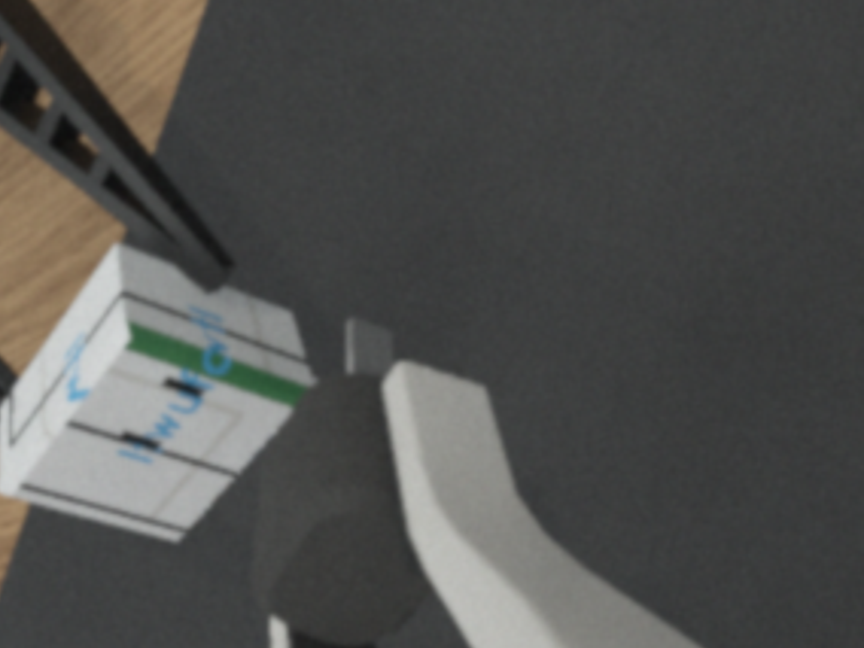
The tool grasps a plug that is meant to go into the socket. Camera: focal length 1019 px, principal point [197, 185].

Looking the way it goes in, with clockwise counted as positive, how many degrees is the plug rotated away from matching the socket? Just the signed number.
-11
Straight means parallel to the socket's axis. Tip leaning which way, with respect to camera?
Away from the camera.
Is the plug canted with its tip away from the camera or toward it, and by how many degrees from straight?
Tip away from the camera, 8°
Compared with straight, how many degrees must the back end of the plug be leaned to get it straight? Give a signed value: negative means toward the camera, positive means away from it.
+8°
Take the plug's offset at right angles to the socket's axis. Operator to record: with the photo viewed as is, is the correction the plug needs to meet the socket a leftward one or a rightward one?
Leftward
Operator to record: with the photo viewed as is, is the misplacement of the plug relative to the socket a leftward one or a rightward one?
Rightward
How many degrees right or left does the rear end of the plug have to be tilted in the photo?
14° right.
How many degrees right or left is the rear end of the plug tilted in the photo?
14° left.
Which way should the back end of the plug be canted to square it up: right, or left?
It should be canted right.
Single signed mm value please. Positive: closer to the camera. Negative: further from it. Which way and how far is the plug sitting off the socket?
3.9
